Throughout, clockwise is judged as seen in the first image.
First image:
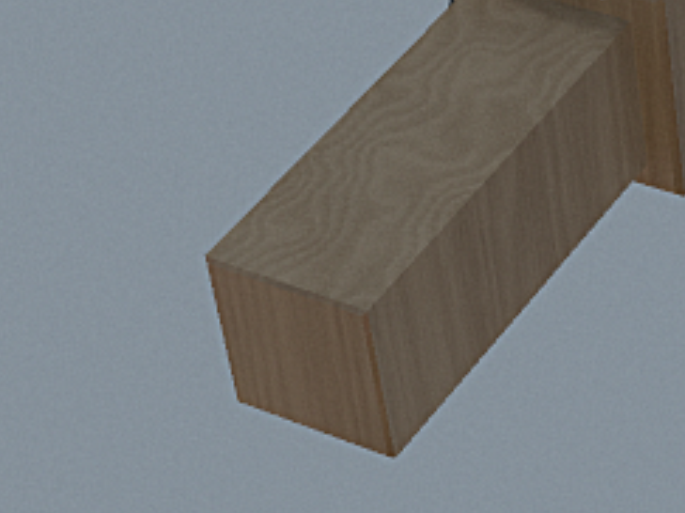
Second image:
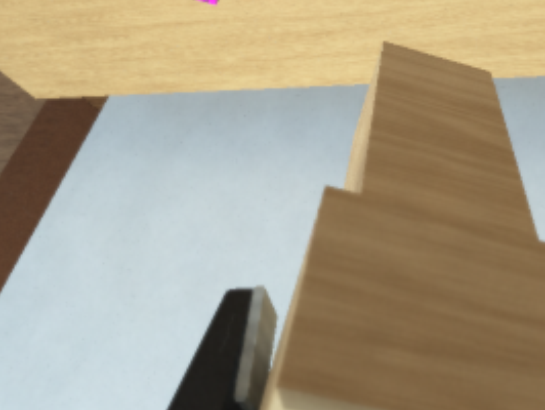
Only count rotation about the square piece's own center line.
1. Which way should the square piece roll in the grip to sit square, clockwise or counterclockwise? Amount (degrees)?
17.2 degrees clockwise
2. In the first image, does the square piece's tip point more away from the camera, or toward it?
toward
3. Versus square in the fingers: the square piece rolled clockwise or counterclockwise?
counterclockwise
